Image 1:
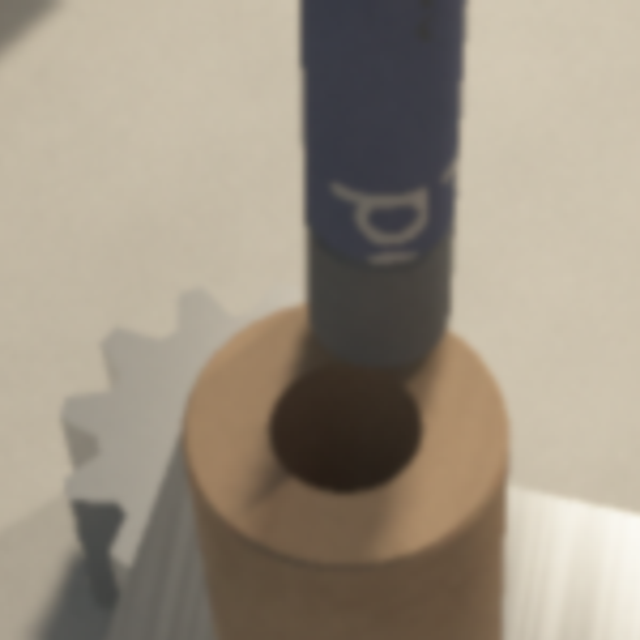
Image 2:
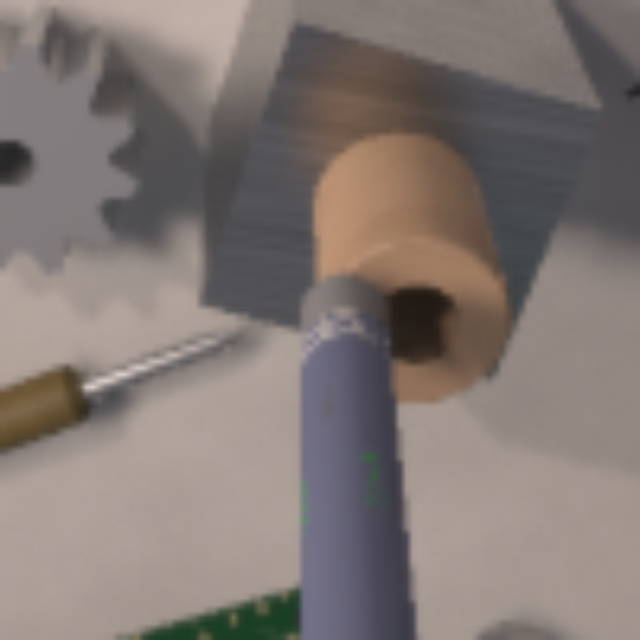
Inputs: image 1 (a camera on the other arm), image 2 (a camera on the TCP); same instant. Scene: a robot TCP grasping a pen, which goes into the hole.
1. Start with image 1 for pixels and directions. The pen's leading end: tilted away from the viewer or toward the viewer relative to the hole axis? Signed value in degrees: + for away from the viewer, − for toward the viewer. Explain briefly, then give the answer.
If it were straight, the pen would be seen about 40° from end-on
It's seen about 42° from end-on
Its back end leans 42 - 40 = 2° away from the viewer, so its leading end points toward the viewer
So: -2
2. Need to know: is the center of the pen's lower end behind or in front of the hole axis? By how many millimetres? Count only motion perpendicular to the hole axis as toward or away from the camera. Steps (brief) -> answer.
Image 1: leading end at (378, 320), hole at (345, 428)
Image 2: leading end at (344, 308), hole at (417, 324)
Let g be the gap along the axis, d the offset away from image 1's camera, and s the offset to the right in image 1
s ≈ 2.6 mm
In image 1 it looks 6.7 mm out along the axis: 0.62 g + 0.79 d - 0.01 s = 6.7
In image 2 it looks -7.7 mm across the axis (right is positive): -0.99 d + 0.16 s = -7.7
Solving: g = 0.4 mm, d = 8.2 mm
So: 8.2 mm behind
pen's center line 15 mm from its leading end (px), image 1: (381, 141)
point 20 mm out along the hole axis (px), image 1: (330, 200)
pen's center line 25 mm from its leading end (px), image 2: (349, 418)
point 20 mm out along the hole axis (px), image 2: (432, 418)
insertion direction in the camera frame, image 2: [-0.04, -0.40, 0.91]
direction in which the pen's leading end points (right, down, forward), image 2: [-0.01, -0.37, 0.93]
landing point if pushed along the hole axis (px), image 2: (344, 306)
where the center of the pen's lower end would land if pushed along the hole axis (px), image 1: (378, 323)
